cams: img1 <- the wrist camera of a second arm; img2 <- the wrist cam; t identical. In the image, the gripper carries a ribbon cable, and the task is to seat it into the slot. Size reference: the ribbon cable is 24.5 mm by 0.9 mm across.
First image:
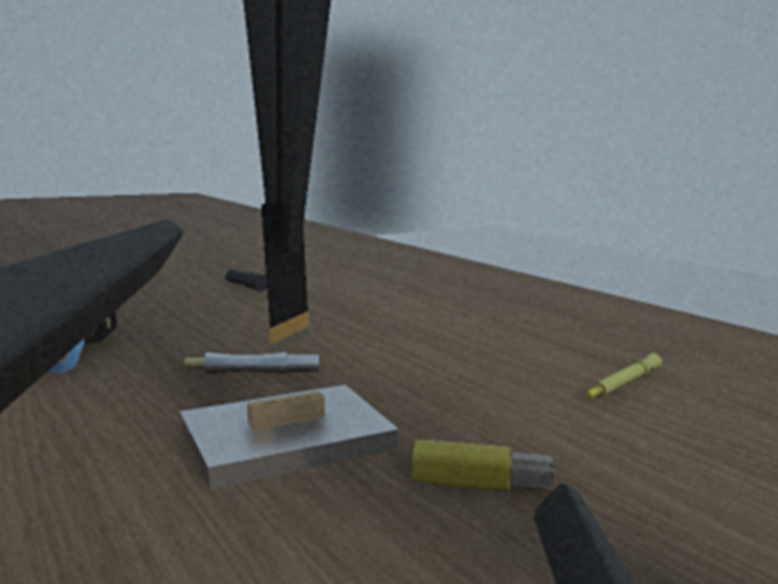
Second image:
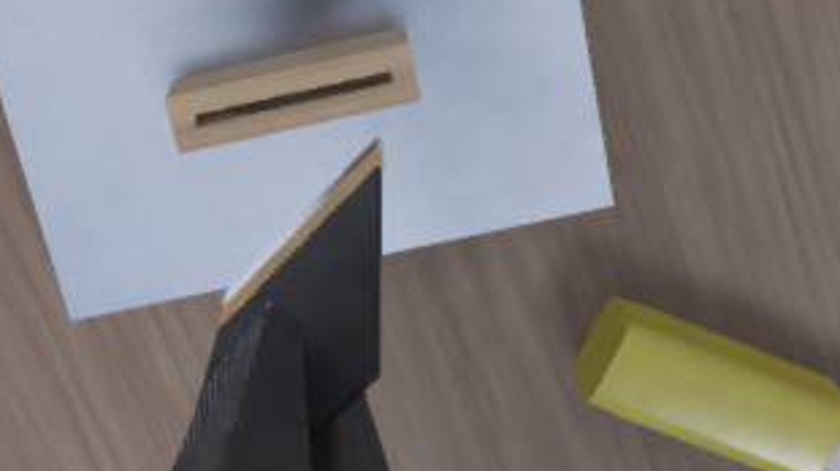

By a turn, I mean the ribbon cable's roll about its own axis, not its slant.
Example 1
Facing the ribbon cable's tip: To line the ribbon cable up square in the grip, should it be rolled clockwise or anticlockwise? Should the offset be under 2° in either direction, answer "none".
Clockwise
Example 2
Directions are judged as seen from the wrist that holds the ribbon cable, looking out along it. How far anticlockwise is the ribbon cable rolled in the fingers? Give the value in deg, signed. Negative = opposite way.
-6
